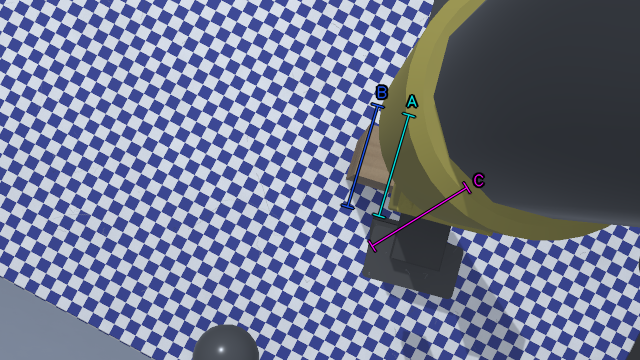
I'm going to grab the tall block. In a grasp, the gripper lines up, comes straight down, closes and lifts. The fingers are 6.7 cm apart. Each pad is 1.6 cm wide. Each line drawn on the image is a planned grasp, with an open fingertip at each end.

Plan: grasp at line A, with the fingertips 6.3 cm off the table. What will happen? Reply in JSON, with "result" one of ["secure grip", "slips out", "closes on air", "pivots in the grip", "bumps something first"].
{"result": "secure grip"}
